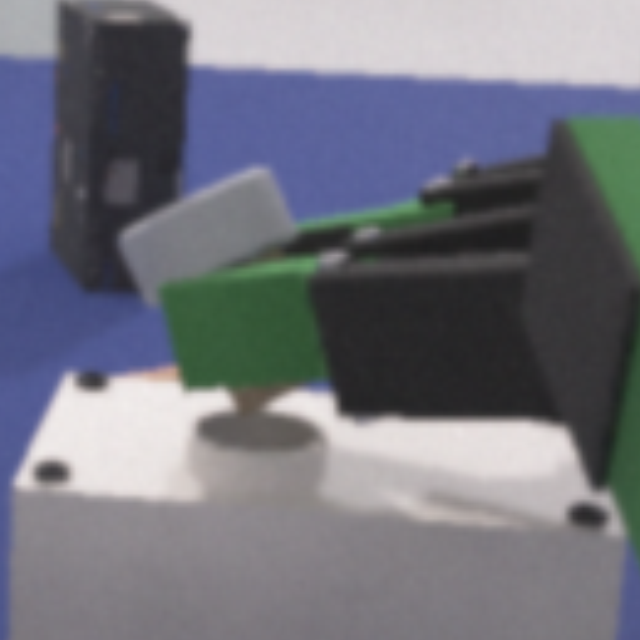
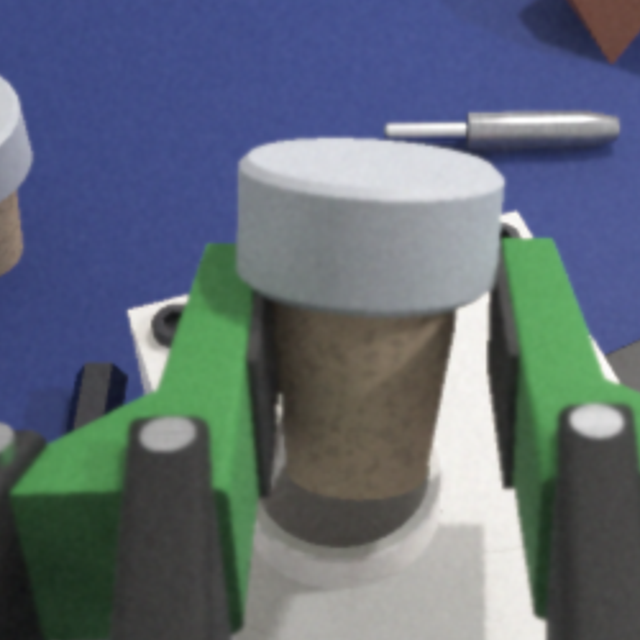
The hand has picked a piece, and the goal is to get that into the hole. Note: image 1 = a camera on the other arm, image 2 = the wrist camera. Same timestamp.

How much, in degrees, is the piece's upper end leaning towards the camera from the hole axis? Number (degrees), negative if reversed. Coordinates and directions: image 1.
-15.7
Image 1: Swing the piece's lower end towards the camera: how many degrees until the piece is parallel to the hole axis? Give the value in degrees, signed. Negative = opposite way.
-15.7
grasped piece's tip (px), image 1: (283, 395)
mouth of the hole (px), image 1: (257, 429)
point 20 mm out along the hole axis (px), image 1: (263, 315)
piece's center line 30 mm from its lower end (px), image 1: (206, 233)
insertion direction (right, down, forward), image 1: [-0.05, 0.97, 0.24]
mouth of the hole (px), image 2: (342, 470)
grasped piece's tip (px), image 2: (357, 468)
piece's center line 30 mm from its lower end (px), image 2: (370, 215)
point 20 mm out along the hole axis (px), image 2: (341, 370)
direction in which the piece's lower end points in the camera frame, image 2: [-0.08, 0.95, 0.30]
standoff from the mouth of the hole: 6.2 mm
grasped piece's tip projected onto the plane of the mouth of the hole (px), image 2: (356, 496)
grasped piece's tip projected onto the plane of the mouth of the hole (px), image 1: (281, 430)
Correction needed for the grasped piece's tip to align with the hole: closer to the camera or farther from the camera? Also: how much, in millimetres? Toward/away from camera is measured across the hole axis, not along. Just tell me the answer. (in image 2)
farther, 3.8 mm
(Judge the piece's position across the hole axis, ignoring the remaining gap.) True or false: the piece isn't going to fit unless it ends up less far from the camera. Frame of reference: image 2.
False
